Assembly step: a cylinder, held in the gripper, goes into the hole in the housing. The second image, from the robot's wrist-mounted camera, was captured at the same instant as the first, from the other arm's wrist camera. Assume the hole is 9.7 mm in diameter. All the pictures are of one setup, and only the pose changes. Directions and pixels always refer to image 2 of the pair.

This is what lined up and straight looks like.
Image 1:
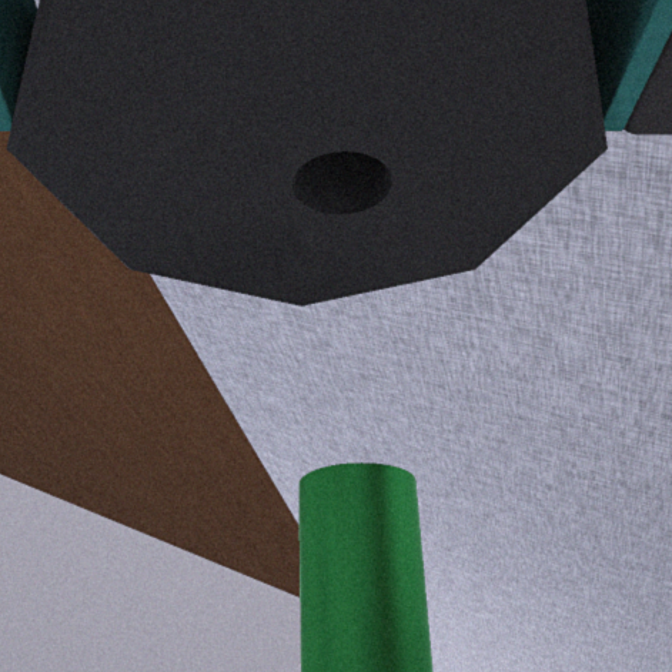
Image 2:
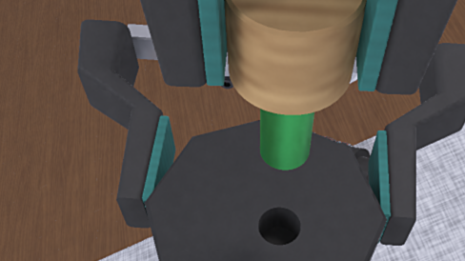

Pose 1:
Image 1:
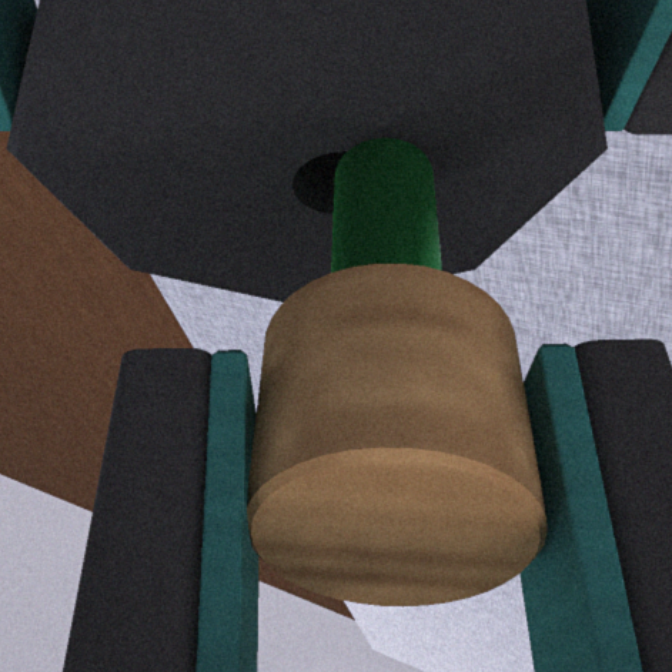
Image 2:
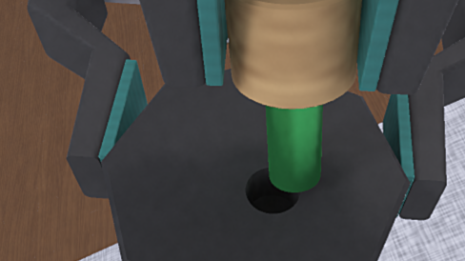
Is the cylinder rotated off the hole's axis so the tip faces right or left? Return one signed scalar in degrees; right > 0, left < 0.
4
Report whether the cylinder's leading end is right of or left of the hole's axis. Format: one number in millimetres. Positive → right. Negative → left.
3.7
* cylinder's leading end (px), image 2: [294, 174]
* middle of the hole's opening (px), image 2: [272, 190]
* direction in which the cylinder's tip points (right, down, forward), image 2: [0.03, 0.73, 0.68]

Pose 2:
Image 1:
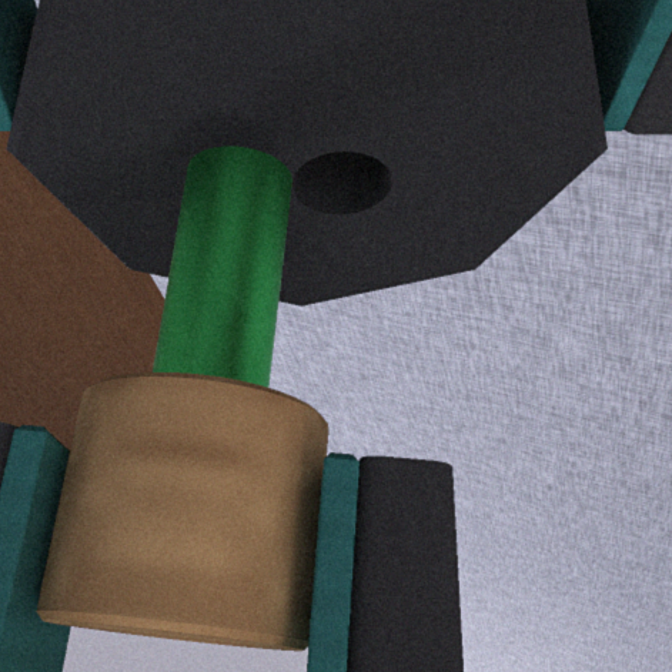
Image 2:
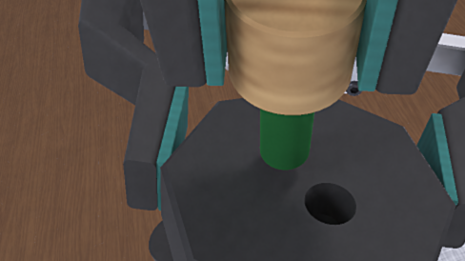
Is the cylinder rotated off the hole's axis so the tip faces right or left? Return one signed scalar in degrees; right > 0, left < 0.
4
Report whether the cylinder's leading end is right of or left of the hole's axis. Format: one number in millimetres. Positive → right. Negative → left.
-10.7
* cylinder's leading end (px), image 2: [284, 149]
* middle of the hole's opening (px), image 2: [330, 203]
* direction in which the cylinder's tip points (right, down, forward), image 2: [-0.03, 0.55, 0.83]

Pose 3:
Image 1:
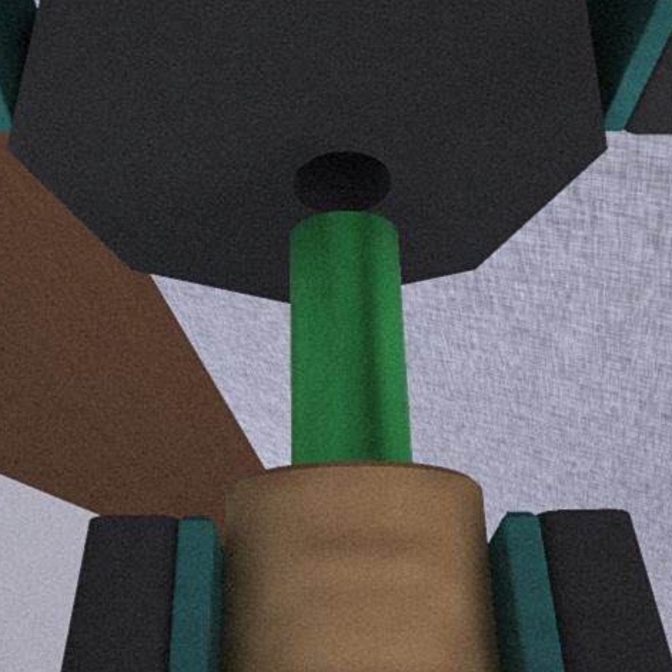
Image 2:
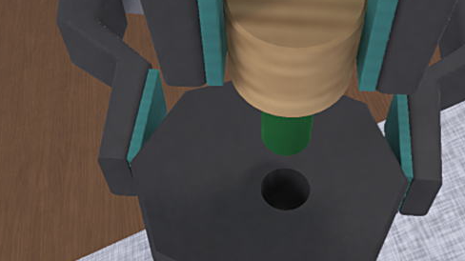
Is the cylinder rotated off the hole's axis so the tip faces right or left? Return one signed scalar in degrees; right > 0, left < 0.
0
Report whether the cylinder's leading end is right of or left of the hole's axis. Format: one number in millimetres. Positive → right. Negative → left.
-0.6
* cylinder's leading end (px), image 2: [286, 134]
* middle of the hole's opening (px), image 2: [285, 188]
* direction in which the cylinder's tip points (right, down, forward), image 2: [-0.02, 0.44, 0.90]

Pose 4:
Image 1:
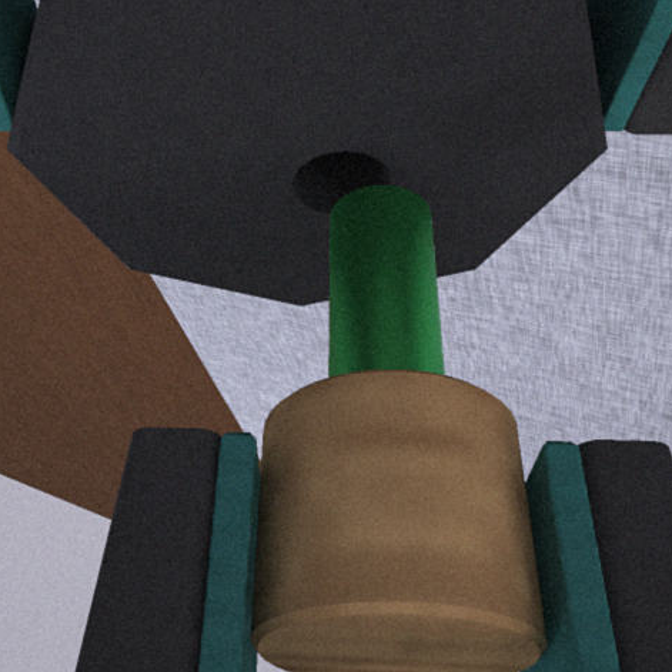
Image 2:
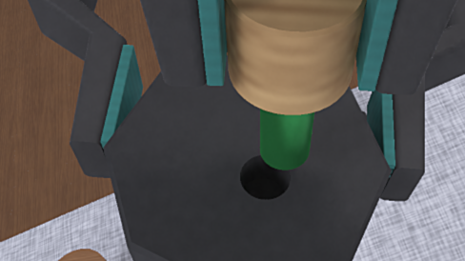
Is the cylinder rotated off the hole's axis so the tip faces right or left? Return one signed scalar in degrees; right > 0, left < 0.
3
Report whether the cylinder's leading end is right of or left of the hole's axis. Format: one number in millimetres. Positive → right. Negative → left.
2.9
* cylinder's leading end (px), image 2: [284, 149]
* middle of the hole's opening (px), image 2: [265, 176]
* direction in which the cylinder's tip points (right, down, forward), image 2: [-0.03, 0.55, 0.83]

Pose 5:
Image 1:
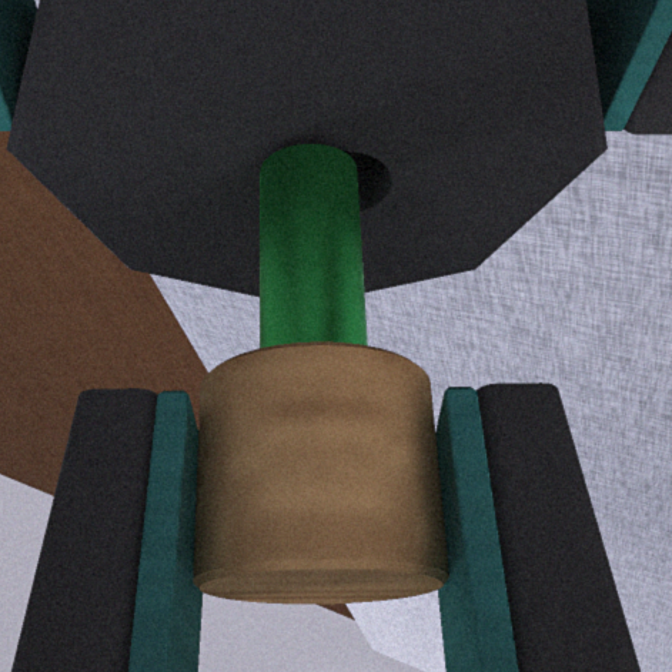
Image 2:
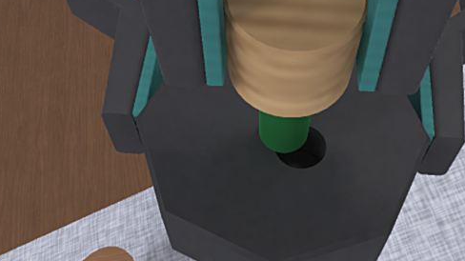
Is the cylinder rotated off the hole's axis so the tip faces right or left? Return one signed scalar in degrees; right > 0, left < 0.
-1
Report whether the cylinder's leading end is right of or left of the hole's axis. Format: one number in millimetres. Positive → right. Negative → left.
-3.4
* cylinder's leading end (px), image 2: [283, 130]
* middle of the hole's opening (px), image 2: [300, 146]
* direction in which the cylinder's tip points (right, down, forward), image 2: [-0.03, 0.41, 0.91]
